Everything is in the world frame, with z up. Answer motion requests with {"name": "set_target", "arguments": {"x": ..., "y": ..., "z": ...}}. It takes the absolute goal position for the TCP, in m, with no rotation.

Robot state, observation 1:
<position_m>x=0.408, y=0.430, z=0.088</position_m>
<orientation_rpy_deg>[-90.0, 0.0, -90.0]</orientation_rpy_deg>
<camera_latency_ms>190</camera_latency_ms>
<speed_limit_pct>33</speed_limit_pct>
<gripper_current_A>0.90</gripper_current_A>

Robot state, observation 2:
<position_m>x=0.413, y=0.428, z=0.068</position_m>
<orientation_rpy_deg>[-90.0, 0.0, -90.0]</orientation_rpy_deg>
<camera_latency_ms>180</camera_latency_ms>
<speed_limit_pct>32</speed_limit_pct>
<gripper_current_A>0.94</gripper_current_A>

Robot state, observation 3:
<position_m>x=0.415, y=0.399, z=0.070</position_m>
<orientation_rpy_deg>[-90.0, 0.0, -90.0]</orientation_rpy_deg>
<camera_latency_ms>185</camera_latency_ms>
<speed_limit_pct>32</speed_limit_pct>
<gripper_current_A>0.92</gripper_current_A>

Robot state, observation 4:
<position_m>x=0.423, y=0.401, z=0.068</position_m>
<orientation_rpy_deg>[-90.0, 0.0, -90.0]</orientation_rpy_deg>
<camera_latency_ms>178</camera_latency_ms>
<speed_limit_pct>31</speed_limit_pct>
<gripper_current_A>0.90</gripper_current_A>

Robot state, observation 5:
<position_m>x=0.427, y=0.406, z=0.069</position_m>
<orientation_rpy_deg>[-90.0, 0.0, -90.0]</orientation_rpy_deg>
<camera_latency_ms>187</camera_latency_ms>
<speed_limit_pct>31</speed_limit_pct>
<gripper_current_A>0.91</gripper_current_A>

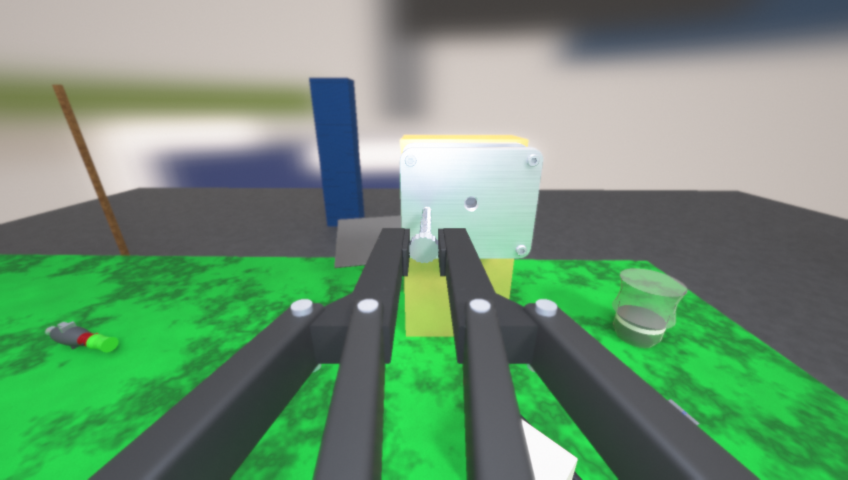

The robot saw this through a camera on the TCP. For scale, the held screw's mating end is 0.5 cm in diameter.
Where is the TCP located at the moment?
x=0.427, y=0.406, z=0.069

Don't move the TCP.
{"name": "set_target", "arguments": {"x": 0.427, "y": 0.406, "z": 0.069}}

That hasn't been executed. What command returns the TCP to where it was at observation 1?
{"name": "set_target", "arguments": {"x": 0.408, "y": 0.430, "z": 0.088}}
